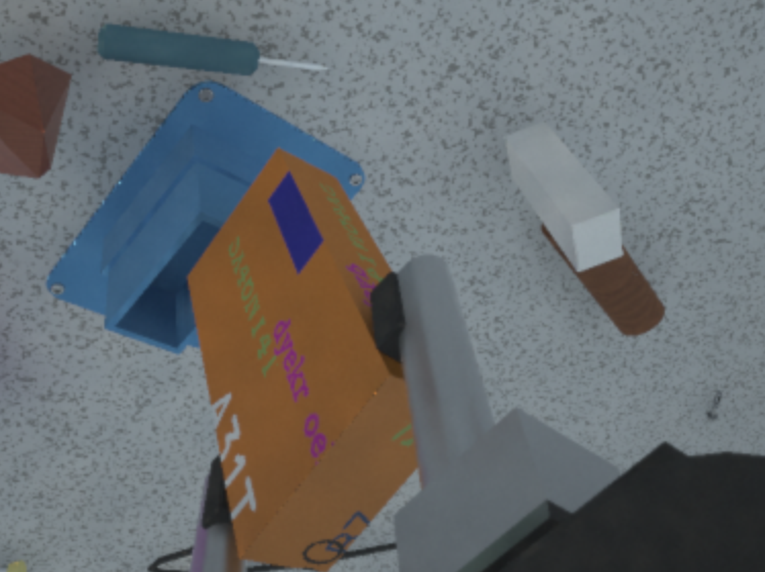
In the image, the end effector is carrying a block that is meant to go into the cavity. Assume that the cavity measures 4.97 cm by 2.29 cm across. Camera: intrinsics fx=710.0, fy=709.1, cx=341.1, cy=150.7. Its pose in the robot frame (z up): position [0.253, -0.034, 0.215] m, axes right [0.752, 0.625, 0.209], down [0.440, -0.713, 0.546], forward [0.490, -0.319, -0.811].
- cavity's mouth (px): [189, 288]
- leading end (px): [261, 227]
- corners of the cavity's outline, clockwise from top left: [202, 220], [264, 248], [177, 348], [114, 326]
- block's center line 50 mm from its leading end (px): [304, 343]
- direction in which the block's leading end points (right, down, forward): [-0.29, -0.45, 0.84]
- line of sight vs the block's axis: 35°

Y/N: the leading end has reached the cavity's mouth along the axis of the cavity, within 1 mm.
no
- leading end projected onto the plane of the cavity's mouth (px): [258, 211]

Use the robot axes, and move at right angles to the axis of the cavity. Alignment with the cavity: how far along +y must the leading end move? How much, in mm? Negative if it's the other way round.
-36

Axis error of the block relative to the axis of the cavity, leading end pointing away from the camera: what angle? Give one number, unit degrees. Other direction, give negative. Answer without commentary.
6

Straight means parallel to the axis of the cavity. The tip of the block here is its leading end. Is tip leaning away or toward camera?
away

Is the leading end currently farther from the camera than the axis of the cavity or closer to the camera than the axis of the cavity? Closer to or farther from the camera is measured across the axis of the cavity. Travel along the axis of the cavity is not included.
closer

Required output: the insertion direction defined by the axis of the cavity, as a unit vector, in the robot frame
[0.00, 0.00, -1.00]

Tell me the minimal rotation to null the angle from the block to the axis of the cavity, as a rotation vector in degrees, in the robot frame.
[8, 0, 0]

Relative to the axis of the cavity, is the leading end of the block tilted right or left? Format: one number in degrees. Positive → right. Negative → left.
-5

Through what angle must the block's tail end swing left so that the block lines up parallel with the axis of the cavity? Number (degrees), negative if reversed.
5
